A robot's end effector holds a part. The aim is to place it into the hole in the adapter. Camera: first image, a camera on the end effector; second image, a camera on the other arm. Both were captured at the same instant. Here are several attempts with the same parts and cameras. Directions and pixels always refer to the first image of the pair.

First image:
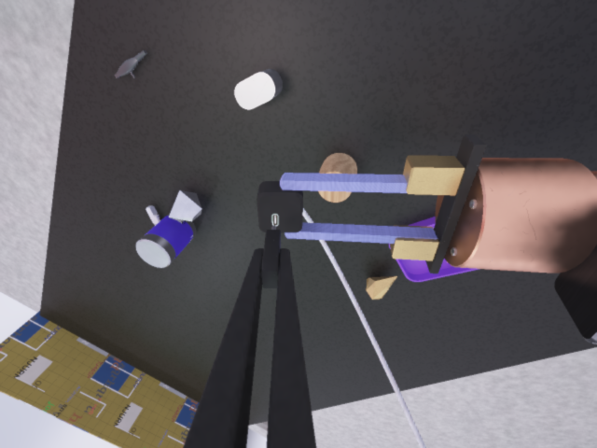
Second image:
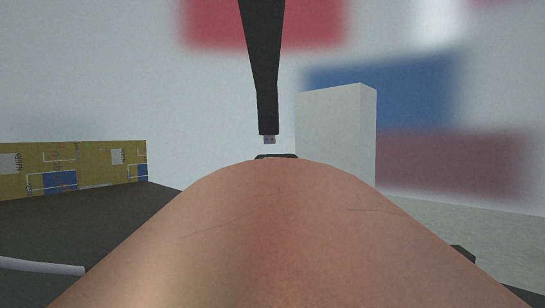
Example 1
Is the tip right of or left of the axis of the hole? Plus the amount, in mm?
0.0 mm

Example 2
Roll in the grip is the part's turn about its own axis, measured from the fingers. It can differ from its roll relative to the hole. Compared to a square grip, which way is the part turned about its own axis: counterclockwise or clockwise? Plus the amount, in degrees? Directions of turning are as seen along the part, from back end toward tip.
0.0°

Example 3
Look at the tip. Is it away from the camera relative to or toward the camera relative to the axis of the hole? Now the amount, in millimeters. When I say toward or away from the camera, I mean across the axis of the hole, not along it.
0.0 mm

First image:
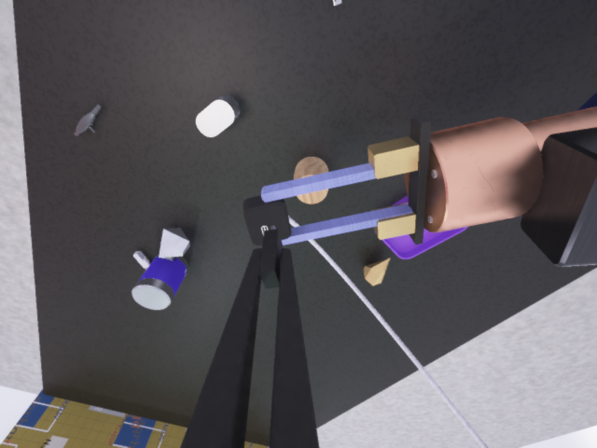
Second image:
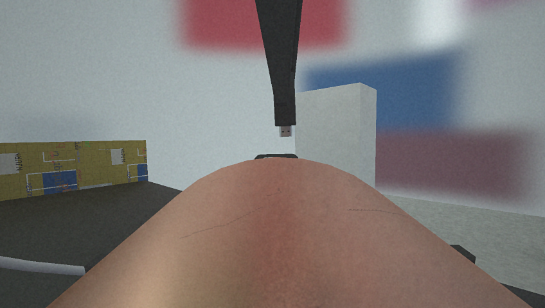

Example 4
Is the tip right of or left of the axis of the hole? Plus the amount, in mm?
Right, 5.8 mm

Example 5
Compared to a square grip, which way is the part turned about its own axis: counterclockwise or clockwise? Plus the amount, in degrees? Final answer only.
Counterclockwise, 12.0°

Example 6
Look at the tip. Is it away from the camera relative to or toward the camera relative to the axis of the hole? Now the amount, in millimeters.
Toward, 11.7 mm

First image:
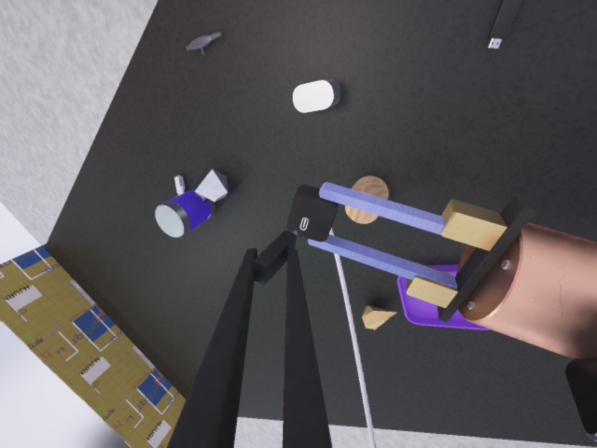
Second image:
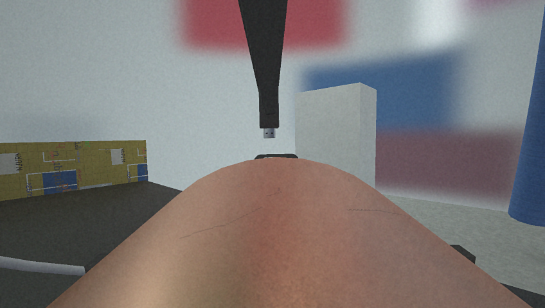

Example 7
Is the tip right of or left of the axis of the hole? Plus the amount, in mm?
Left, 3.4 mm

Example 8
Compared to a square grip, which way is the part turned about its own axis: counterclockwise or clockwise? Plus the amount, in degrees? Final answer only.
Clockwise, 7.4°

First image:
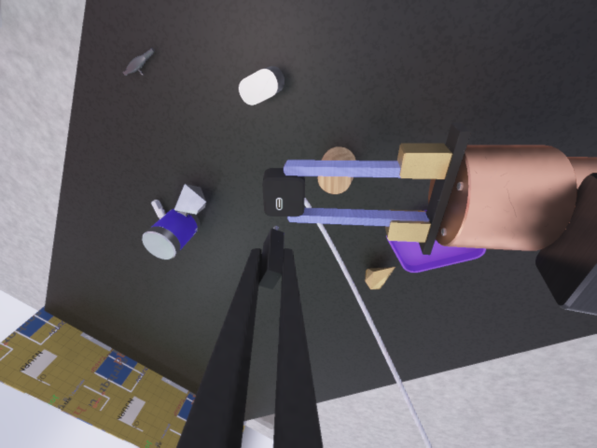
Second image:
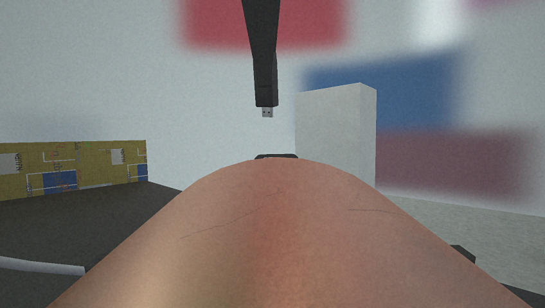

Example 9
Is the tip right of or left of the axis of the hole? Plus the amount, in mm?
Left, 1.7 mm

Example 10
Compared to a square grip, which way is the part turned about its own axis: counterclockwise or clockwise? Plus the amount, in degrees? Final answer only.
Clockwise, 24.2°

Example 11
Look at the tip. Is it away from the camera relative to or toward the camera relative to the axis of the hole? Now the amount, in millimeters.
Away, 0.9 mm

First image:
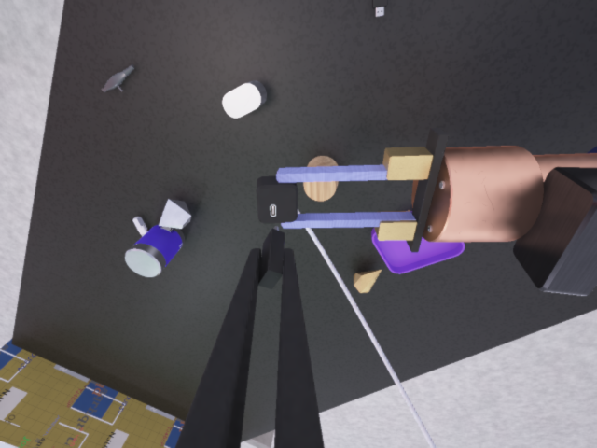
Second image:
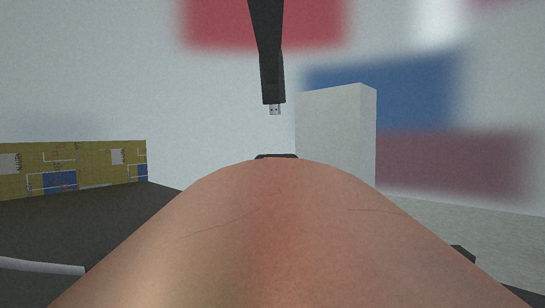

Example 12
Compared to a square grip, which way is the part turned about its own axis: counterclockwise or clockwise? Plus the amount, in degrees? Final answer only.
Clockwise, 26.9°

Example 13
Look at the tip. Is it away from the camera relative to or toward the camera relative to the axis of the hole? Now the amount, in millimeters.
Toward, 4.6 mm
